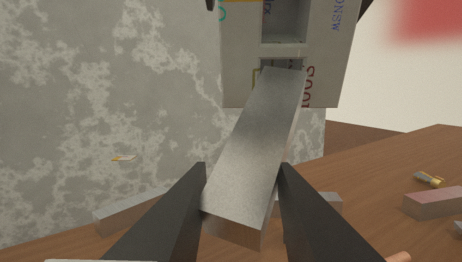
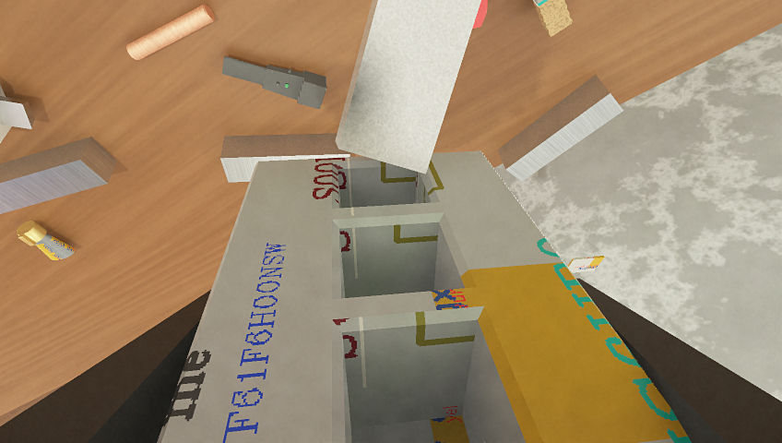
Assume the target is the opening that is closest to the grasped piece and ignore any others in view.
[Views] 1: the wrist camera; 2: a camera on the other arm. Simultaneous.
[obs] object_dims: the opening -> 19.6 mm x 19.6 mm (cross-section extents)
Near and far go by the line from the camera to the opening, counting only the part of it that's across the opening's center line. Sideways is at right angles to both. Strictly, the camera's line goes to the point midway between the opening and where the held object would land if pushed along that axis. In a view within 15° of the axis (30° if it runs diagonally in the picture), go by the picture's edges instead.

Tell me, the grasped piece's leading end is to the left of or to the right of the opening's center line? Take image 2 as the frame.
Left
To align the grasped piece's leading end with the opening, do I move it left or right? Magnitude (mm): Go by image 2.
0.8 mm right
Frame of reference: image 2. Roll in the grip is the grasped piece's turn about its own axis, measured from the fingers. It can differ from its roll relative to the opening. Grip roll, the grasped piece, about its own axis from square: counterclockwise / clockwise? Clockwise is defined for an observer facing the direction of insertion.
Counterclockwise
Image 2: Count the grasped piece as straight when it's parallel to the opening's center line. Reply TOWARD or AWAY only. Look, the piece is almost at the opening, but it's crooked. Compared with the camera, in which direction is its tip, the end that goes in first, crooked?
TOWARD
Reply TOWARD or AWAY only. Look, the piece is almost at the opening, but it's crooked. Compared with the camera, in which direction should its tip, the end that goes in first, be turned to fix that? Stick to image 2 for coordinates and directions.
AWAY
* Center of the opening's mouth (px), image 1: (280, 80)
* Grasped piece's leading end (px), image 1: (283, 85)
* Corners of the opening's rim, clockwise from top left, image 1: (260, 60), (304, 59), (298, 99), (259, 99)
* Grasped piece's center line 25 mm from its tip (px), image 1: (269, 124)
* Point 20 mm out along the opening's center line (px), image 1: (286, 97)
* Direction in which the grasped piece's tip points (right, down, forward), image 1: [0.35, -0.72, 0.61]
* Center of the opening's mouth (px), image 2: (381, 180)
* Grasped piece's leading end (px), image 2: (377, 156)
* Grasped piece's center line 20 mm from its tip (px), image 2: (404, 63)
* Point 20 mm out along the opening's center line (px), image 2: (380, 91)
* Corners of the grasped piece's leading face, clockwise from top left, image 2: (335, 140), (407, 162), (425, 174), (338, 148)
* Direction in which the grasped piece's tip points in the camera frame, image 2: [-0.29, 0.93, 0.22]
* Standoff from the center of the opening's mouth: 5.8 mm
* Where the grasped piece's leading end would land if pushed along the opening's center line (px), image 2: (377, 179)
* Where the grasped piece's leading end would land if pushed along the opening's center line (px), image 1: (282, 81)
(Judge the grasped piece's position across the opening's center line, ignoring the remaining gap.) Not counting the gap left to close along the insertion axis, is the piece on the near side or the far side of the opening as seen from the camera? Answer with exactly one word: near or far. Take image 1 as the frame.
far
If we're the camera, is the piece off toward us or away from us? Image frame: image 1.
away from us
